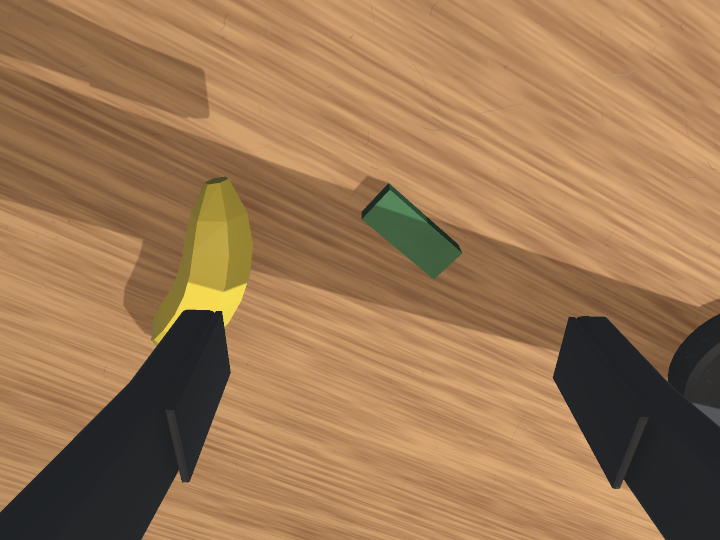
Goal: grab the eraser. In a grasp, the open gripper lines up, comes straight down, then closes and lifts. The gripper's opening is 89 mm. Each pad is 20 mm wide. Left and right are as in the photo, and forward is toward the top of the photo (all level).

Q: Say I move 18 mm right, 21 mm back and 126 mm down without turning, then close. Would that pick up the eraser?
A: Yes.

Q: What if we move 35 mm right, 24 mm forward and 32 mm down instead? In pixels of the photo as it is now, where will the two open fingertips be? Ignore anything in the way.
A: (360, 213) and (652, 218)

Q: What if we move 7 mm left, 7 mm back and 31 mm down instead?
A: (232, 305) and (500, 309)

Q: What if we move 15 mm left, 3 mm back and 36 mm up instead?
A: (108, 460) and (547, 466)

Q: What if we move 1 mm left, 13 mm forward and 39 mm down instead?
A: (248, 239) and (518, 243)

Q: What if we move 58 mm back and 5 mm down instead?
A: (253, 474) and (519, 478)

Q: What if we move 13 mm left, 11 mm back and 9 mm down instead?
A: (196, 353) and (498, 358)

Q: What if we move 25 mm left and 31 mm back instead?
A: (156, 427) and (455, 432)

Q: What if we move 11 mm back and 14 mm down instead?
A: (243, 344) and (535, 348)
